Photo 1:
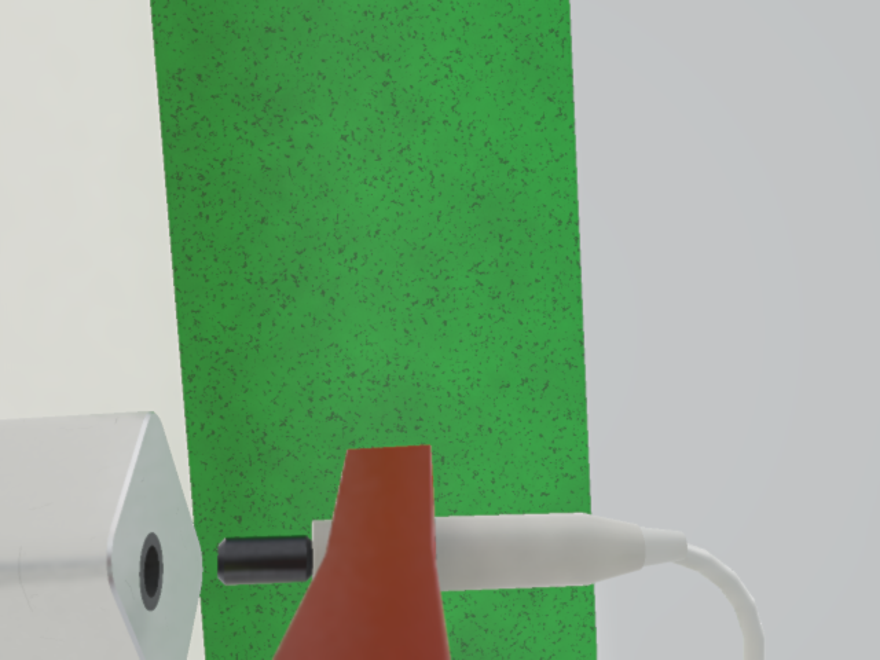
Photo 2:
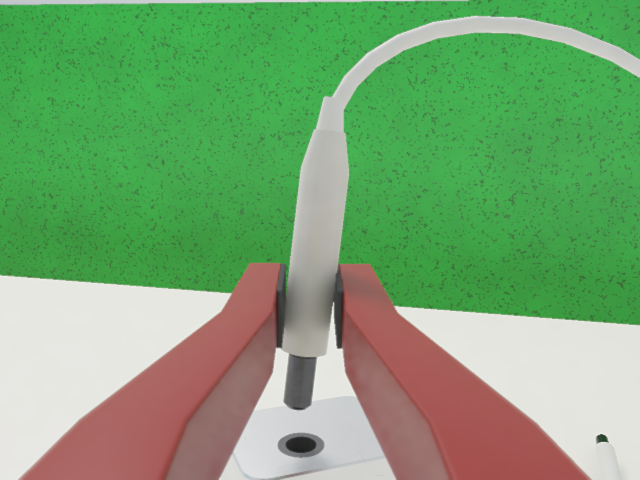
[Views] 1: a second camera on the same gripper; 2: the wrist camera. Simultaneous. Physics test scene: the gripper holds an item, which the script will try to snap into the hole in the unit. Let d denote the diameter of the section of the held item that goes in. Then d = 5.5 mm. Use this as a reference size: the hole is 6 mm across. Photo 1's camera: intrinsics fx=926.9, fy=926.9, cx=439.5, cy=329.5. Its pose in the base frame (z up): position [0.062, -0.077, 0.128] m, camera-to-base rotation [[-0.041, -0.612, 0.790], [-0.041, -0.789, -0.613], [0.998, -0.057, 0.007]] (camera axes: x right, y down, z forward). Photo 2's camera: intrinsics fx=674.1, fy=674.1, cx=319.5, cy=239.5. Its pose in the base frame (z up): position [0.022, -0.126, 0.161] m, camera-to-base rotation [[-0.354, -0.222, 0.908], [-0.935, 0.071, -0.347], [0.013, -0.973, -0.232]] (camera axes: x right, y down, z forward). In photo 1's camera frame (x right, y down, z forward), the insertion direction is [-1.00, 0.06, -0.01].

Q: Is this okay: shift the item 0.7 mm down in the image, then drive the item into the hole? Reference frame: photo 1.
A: No. Swing the item's rear end 10 degrees closer to the camera, pivoting on its tip. Then make that move, and push it straight in.
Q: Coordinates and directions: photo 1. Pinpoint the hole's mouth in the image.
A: (151, 571)
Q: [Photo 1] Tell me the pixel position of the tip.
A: (218, 561)
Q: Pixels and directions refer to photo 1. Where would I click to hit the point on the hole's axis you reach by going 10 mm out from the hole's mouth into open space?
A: (236, 566)
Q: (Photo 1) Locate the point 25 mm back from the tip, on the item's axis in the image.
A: (428, 554)
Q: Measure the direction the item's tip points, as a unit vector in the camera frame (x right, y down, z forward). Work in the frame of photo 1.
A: [-0.99, -0.01, -0.16]
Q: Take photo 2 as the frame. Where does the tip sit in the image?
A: (296, 406)
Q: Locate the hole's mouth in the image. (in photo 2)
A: (301, 444)
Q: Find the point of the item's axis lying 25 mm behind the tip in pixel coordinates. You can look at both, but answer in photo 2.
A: (312, 276)
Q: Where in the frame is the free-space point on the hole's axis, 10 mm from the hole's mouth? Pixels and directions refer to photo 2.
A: (301, 396)
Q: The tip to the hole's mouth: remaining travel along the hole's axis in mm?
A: 8.0 mm
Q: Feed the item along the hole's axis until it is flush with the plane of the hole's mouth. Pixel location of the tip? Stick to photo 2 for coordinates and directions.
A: (296, 444)
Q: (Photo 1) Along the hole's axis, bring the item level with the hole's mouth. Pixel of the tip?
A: (150, 565)
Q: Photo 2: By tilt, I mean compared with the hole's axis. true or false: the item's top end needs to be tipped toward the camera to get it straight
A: true
